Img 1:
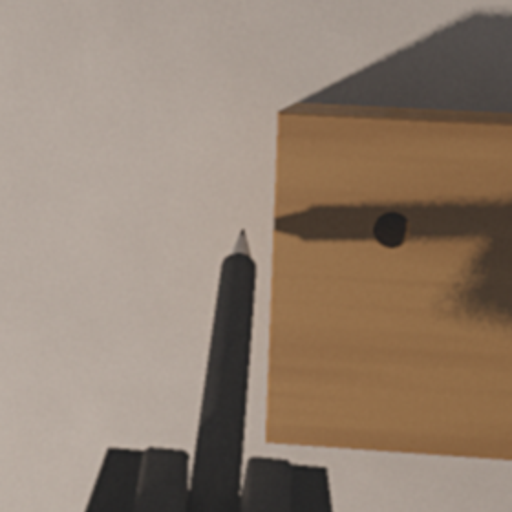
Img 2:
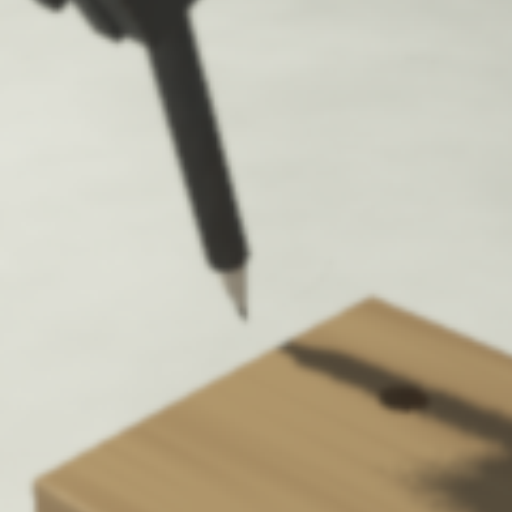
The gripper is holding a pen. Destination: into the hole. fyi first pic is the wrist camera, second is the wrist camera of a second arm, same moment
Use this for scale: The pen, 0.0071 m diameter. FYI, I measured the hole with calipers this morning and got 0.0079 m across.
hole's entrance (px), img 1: (391, 230)
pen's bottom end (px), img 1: (242, 230)
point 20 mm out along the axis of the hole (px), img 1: (397, 250)
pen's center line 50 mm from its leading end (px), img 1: (225, 392)
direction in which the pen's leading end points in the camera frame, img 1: [0.00, -0.58, 0.82]
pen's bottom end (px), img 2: (245, 320)
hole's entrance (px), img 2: (402, 398)
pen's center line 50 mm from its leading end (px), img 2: (178, 73)
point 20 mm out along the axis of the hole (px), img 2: (409, 279)
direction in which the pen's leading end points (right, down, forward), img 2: [0.19, 0.58, 0.79]
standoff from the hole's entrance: 2 mm
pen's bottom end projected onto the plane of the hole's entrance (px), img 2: (245, 332)
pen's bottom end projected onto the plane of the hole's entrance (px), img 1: (244, 228)
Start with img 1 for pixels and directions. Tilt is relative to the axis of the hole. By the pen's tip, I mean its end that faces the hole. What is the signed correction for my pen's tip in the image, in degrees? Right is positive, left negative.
3°
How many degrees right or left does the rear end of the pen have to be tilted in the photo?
3° left.
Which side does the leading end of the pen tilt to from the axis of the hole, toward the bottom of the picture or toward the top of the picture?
up
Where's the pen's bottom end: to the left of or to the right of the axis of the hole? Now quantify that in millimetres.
left, 31 mm
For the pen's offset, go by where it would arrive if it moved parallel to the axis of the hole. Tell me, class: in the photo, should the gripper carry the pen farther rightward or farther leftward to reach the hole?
It should carry it farther rightward.
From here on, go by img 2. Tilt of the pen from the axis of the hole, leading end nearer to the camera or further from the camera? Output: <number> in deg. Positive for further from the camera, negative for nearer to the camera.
18
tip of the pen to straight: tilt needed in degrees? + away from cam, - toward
-18°
